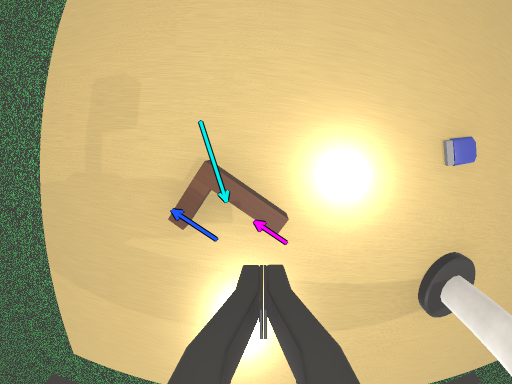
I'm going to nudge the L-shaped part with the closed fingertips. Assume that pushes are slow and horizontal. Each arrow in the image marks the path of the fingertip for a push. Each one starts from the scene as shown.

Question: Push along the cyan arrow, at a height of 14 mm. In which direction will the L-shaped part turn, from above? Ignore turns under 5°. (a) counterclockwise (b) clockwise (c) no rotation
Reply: a

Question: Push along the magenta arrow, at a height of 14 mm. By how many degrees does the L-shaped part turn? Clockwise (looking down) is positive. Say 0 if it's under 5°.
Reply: 0
